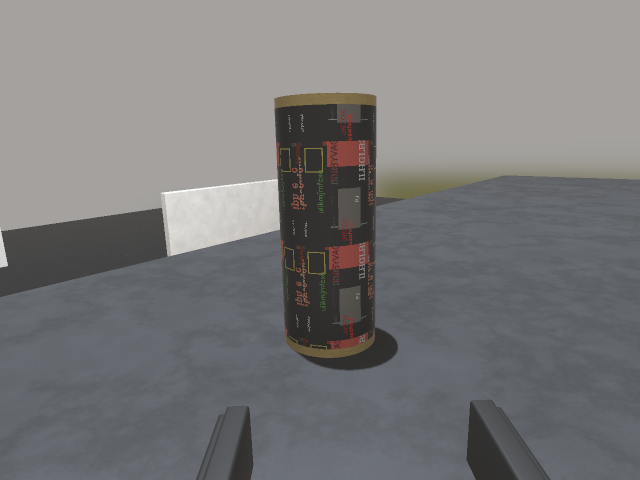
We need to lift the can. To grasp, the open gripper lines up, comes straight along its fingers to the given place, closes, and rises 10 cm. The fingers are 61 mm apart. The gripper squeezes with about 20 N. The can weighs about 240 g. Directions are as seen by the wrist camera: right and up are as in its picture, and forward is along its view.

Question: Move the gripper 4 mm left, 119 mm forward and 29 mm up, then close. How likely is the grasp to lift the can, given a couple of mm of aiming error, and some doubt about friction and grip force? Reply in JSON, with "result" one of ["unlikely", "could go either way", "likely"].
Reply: {"result": "likely"}

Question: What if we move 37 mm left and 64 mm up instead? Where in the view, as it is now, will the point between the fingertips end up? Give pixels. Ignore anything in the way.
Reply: [228, 207]

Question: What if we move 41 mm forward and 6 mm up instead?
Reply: [349, 369]
